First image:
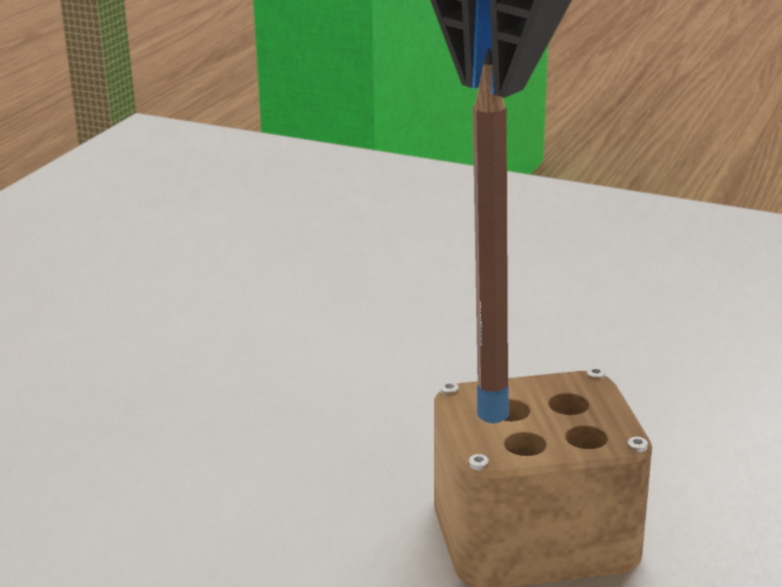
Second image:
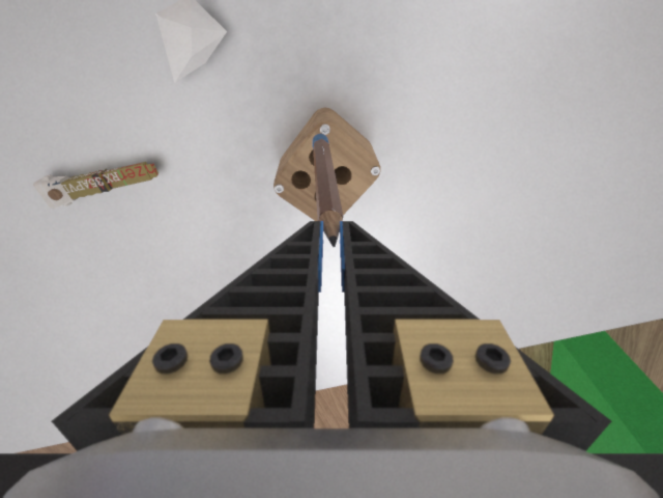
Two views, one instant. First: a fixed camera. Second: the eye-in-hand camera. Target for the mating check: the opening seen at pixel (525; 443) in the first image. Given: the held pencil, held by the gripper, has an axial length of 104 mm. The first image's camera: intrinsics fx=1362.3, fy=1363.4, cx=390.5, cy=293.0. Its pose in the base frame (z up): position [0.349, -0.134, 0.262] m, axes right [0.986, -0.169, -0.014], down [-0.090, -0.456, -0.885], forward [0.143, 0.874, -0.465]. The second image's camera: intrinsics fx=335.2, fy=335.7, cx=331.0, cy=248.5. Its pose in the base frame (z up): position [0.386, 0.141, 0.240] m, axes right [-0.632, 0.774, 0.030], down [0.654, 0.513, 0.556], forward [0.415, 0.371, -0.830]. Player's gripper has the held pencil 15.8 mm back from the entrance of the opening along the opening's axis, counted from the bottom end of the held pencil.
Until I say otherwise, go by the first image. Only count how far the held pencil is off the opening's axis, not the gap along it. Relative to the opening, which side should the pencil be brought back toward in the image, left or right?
Right
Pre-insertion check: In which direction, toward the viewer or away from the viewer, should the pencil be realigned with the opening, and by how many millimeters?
Away from the viewer, 11 mm
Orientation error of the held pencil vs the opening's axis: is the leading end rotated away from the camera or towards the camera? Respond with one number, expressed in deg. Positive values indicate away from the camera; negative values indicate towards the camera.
-0.9
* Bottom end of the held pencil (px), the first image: (493, 416)
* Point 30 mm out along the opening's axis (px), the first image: (528, 353)
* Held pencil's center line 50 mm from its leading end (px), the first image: (491, 252)
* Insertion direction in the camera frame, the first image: [0.01, 0.89, 0.47]
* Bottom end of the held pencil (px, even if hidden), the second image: (320, 141)
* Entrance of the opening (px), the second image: (318, 157)
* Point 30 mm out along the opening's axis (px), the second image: (318, 176)
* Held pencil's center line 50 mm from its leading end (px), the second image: (324, 175)
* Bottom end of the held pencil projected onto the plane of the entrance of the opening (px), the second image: (320, 133)
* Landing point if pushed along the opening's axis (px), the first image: (491, 464)
